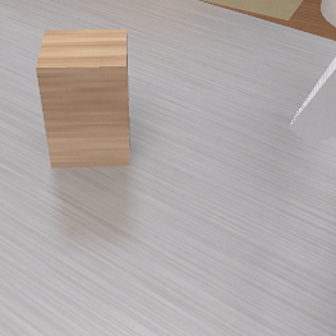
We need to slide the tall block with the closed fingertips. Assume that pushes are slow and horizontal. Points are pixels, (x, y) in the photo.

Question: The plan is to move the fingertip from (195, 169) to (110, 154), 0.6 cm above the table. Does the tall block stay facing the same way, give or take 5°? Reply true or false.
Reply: false
